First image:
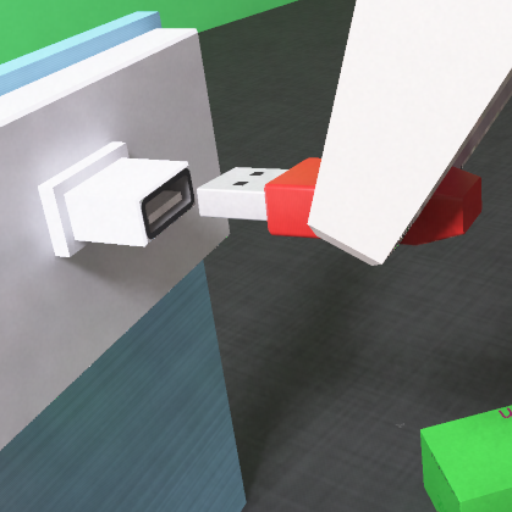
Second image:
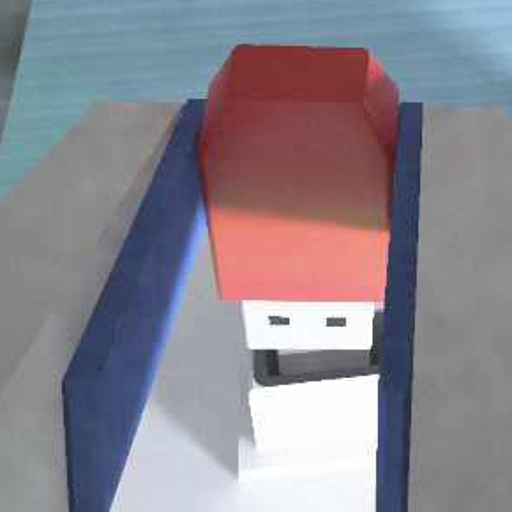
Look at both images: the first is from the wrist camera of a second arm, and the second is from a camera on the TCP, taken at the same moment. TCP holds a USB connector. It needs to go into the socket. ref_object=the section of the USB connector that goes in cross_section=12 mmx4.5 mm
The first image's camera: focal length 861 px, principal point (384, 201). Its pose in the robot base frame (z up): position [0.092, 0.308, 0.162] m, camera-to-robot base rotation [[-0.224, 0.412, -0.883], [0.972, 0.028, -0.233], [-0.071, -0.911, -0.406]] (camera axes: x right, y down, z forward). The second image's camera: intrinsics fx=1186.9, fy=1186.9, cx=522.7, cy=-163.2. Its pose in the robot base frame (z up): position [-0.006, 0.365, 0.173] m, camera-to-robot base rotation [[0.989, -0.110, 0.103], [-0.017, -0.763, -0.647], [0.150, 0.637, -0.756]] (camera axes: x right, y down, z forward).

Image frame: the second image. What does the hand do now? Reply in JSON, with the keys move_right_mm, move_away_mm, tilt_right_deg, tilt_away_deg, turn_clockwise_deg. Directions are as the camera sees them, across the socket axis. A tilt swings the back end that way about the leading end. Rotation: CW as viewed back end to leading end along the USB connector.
{"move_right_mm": 1.1, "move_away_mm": 2.1, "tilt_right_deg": -1, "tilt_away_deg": 1, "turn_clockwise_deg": -7}
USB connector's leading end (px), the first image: (217, 191)
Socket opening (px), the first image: (169, 202)
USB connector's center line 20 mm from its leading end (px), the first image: (337, 197)
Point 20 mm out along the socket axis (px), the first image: (285, 211)
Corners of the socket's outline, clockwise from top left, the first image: (144, 204), (186, 173), (191, 200), (150, 233)
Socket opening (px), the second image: (323, 348)
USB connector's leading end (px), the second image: (311, 327)
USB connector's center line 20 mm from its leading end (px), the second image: (305, 217)
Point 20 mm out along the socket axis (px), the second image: (316, 243)
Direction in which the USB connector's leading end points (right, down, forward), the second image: [-0.09, 0.76, 0.65]
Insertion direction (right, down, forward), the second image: [-0.07, 0.77, 0.63]
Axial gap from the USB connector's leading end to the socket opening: 8 mm
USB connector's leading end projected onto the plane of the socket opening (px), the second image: (314, 369)
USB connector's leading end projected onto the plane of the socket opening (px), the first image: (169, 187)
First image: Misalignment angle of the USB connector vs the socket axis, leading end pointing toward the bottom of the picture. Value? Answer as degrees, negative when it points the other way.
1
